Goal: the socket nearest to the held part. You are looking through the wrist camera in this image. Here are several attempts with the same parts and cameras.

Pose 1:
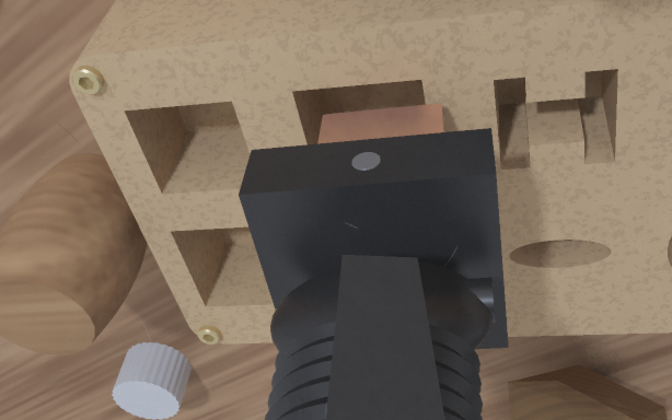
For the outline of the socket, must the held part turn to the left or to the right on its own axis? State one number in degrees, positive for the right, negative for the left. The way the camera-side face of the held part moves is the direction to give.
-1
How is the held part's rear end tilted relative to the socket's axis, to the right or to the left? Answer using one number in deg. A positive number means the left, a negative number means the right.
-2
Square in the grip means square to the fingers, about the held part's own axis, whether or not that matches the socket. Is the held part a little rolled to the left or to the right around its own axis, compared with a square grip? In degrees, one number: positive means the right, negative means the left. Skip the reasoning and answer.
-12

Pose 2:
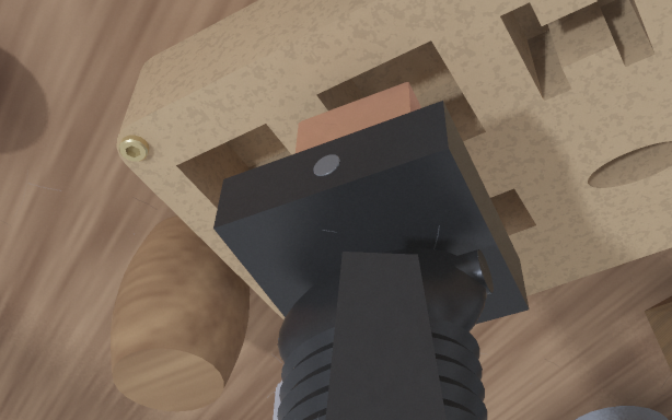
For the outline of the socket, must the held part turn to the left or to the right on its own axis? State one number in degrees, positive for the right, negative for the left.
-5
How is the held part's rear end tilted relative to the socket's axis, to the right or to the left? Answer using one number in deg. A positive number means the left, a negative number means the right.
+1
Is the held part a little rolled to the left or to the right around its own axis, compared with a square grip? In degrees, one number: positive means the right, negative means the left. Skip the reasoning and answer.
-27

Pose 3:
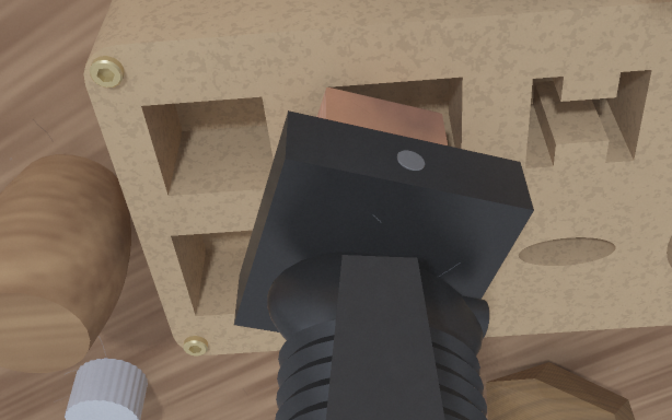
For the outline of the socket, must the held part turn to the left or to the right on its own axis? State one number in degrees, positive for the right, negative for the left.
-21
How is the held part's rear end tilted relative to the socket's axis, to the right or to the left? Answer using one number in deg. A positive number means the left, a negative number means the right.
0
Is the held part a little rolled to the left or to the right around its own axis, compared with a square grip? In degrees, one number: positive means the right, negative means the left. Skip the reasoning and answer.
+14

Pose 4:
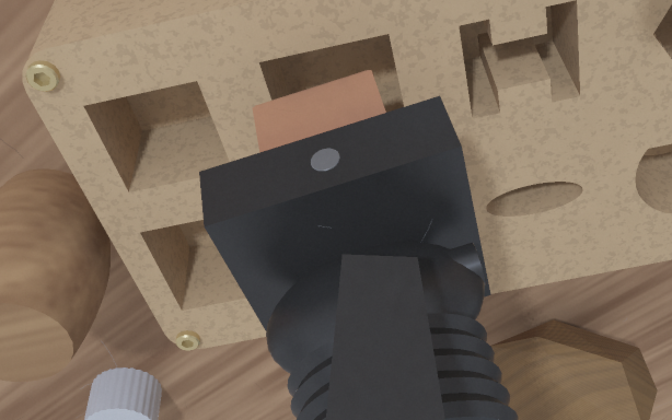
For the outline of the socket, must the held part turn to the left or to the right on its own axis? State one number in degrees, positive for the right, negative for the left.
+2
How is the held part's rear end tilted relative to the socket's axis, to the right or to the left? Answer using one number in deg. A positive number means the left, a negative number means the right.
-7
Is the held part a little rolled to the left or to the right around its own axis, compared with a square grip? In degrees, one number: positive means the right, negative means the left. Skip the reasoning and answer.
-17

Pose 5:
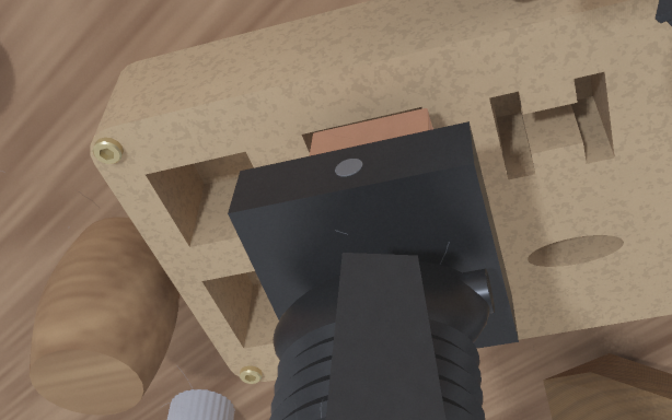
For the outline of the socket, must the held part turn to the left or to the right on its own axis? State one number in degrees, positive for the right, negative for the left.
0
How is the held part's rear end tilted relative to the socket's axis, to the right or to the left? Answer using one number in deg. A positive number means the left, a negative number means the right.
+2
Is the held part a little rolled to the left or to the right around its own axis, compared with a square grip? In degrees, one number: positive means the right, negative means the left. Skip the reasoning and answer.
-19

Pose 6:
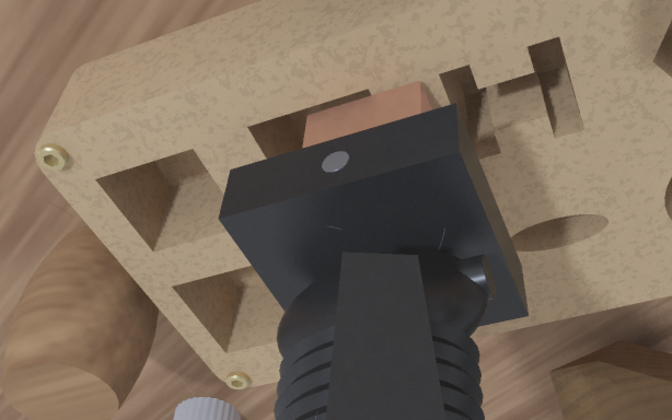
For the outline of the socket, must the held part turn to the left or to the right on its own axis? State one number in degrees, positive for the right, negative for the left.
+1
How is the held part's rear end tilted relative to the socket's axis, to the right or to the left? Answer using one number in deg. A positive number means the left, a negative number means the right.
+1
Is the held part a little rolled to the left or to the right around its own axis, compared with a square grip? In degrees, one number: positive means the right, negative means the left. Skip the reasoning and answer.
-25

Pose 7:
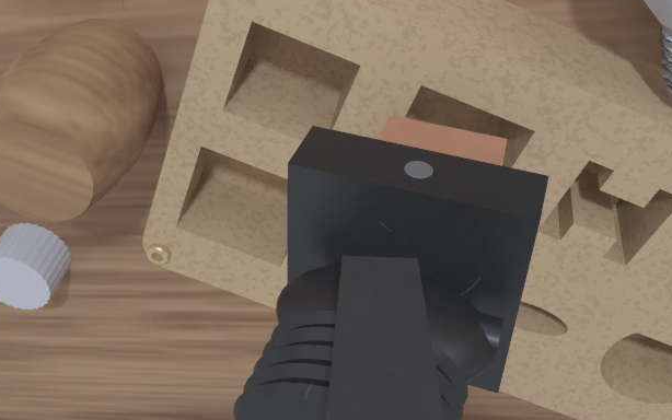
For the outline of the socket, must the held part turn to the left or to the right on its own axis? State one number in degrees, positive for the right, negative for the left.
+18
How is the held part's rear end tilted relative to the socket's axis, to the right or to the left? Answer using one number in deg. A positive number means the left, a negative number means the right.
+9
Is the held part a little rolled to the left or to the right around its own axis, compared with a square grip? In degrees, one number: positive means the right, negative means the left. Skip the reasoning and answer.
-1

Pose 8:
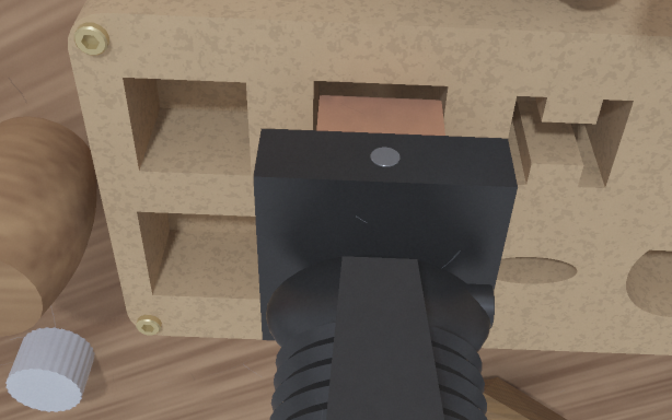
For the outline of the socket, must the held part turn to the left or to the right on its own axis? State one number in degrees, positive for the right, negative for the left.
0
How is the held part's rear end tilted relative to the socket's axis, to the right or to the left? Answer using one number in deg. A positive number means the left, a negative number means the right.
0
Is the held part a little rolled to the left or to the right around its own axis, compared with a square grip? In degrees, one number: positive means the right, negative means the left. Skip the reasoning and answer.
0
